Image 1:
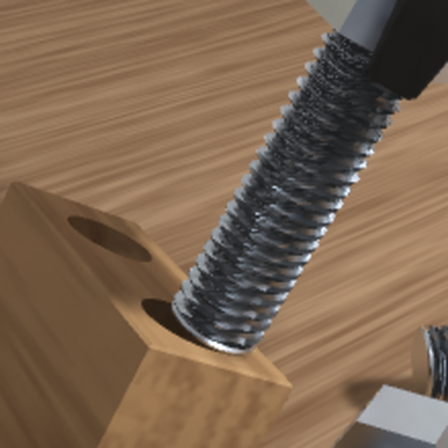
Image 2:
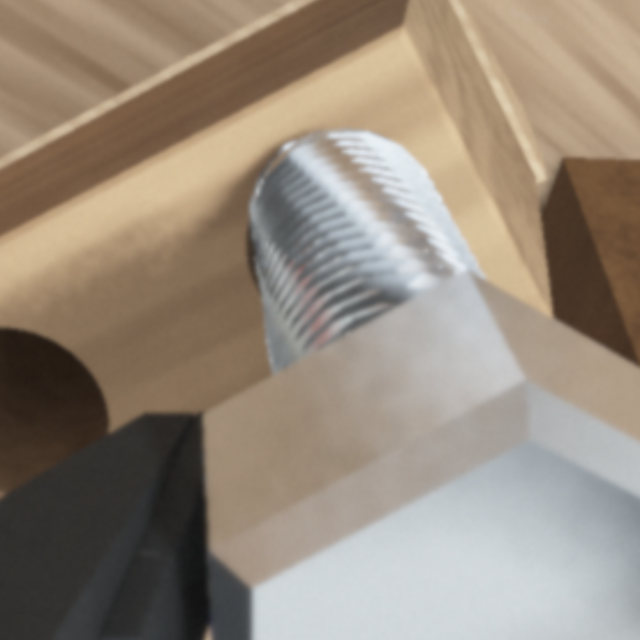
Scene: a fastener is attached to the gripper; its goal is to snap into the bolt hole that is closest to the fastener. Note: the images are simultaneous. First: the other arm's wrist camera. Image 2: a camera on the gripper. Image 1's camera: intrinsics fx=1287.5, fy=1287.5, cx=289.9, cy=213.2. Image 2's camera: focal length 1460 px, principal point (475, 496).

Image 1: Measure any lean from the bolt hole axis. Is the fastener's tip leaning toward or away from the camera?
It's leaning away from the camera.
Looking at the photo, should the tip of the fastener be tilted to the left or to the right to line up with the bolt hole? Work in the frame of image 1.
To the right.
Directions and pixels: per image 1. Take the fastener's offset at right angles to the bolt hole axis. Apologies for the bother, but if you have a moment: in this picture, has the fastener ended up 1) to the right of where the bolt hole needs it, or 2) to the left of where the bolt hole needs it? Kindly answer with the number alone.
1
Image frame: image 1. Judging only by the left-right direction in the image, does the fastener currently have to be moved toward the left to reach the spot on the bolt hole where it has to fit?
Yes
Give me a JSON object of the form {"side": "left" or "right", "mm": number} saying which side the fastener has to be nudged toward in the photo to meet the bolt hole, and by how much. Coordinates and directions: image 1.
{"side": "left", "mm": 4}
